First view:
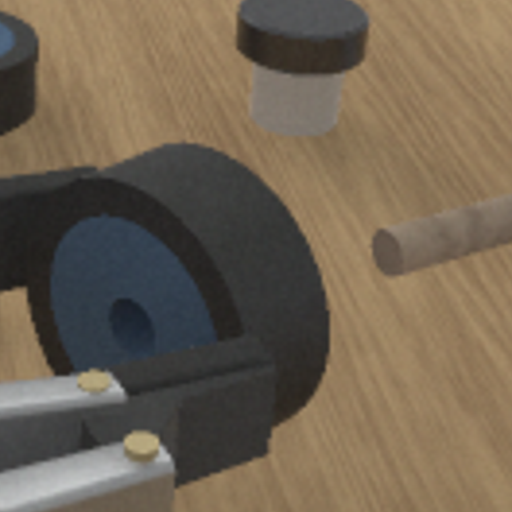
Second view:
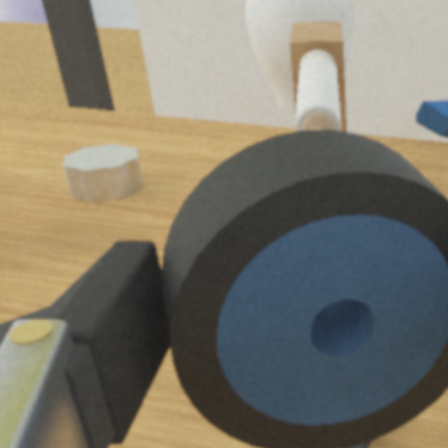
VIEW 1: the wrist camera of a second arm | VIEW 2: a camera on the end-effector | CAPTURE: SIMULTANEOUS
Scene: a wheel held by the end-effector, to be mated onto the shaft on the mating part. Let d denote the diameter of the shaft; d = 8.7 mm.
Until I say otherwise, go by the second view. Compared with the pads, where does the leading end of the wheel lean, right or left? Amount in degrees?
Left, 20°

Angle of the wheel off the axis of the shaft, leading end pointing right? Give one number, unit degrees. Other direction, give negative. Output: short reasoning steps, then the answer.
Leading end at (312,268)
10 mm back along its center line: (327,297)
If it were straight, that would be at (311,299)
The difference has a component of 15.6 px right
At about 6.34 px/mm, that's 15.6 / 6.34 = 2.5 mm
Its back end leans asin(2.5 / 10) = 14° that way, so its leading end points left
Answer: -14

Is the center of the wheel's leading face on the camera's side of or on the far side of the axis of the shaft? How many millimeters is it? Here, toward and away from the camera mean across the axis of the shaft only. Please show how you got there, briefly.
The second view: leading end at (312,268), shaft at (318,198)
The first view: leading end at (216,285), shaft at (386,253)
Let g be the gap along the axis, d the offset away from the second view's camera, and s the offset to the right in the second view
s ≈ -1.1 mm
In the second view it looks 11.7 mm out along the axis: 0.4 g + 0.92 d + 0.01 s = 11.7
In the first view it looks 27.9 mm out along the axis: 0.81 g + 0.38 d - 0.44 s = 27.9
Solving: g = 35.0 mm, d = -2.5 mm
Answer: Camera's side, 2.5 mm
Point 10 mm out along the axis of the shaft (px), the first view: (340,266)
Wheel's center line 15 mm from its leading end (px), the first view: (151,318)
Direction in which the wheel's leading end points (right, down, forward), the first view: [0.62, -0.32, 0.71]
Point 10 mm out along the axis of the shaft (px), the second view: (318,218)
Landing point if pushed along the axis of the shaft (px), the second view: (313,188)
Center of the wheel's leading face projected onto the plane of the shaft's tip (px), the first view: (385,238)

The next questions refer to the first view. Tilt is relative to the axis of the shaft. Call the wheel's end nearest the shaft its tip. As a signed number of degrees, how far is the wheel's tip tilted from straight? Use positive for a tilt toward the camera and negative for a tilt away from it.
-11°

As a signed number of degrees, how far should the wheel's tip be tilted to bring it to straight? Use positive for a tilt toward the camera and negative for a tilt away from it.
+11°

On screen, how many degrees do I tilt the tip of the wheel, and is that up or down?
9°, down
